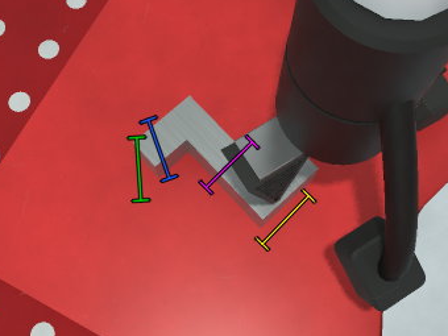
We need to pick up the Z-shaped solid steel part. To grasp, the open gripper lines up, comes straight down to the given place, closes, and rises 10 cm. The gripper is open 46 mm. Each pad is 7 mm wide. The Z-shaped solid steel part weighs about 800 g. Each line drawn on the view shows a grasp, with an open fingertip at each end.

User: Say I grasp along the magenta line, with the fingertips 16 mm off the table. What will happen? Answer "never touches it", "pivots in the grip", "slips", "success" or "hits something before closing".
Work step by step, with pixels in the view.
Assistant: Open fingertips: (206, 187) and (252, 142)
Way in: clear.
The fingers overlap it by 12 mm from their tips.
Width at the pads: 23 mm
Once gripped, the pads press on it head-on.
Weight: about 800 g
Center of mass: (224, 161), 4 mm horizontally from the middle of where it's gripped
The pads can hold that.
Answer: success
